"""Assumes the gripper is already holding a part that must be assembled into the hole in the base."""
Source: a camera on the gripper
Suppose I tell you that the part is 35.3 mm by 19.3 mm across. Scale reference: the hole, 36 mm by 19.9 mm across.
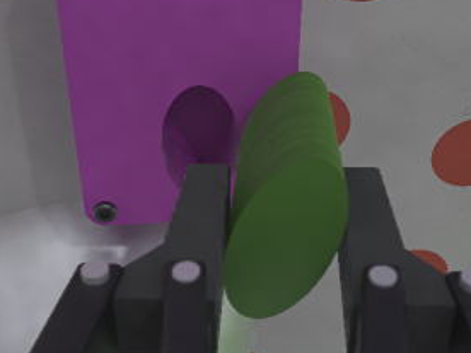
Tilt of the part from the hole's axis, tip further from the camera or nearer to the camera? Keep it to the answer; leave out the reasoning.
further
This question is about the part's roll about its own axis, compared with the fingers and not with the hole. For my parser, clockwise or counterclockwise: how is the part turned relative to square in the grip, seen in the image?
clockwise
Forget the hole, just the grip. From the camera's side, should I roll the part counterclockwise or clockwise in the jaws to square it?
counterclockwise
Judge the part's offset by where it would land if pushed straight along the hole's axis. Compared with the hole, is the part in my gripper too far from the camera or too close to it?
It's too close to the camera.
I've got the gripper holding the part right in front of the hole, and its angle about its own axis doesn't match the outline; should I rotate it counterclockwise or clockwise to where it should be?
Rotate it 24° counterclockwise.
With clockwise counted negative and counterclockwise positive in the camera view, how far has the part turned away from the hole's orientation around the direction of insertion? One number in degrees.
-24°
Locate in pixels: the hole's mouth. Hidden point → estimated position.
[200, 144]
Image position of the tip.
[283, 134]
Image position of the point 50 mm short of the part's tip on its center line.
[284, 231]
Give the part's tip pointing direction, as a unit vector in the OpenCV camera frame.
[0.01, -0.33, 0.94]
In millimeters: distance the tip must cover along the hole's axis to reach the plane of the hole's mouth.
5.9 mm
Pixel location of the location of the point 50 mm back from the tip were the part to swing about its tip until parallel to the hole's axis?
[314, 283]
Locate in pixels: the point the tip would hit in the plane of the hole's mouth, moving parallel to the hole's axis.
[280, 121]
